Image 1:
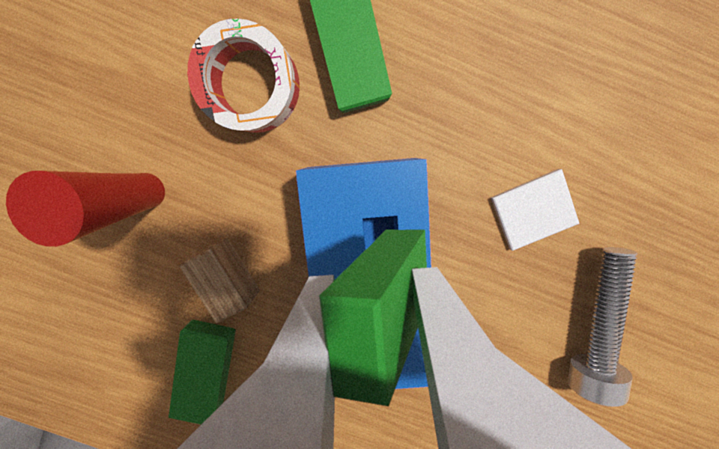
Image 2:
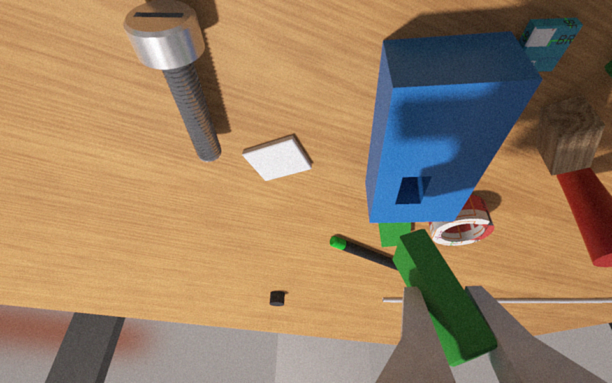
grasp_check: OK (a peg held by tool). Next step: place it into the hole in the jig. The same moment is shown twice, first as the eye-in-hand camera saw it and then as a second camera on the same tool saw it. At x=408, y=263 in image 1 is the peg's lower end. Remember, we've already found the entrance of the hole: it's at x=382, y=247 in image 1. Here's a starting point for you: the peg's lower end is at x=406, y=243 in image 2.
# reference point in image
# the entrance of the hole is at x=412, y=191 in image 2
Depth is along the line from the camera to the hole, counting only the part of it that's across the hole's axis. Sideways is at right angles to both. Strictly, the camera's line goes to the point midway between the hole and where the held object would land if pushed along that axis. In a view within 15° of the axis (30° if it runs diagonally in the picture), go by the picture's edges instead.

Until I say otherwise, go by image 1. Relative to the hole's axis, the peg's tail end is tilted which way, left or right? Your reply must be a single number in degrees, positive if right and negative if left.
-19
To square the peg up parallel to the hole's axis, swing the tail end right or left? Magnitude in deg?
19 degrees right
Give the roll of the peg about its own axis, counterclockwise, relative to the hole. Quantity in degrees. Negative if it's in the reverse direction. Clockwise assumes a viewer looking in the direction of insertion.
0
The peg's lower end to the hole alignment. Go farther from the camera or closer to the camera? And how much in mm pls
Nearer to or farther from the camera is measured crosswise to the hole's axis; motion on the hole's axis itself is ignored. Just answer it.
0 mm
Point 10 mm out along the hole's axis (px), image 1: x=383, y=254
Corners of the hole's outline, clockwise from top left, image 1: x=362, y=218, x=397, y=215, x=401, y=275, x=367, y=277
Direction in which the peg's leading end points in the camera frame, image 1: [0.33, -0.26, 0.91]
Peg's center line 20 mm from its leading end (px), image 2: x=431, y=285
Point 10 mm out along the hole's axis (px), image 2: x=415, y=209
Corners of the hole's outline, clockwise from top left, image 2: x=402, y=177, x=432, y=176, x=420, y=203, x=394, y=204
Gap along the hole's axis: 26 mm
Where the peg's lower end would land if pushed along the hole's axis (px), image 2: x=397, y=193
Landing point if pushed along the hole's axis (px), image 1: x=399, y=241
